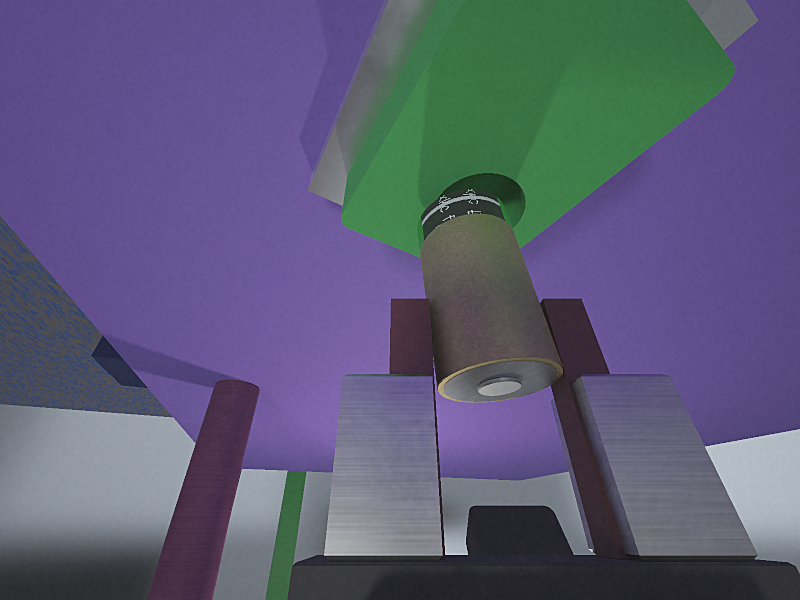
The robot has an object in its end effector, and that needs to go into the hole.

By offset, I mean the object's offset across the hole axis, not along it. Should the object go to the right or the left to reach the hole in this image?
The right
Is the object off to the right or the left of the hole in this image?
The left
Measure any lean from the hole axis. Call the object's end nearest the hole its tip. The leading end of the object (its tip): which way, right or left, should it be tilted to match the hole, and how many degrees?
Right, 3°
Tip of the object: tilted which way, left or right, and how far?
3° to the left
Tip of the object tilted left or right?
Left
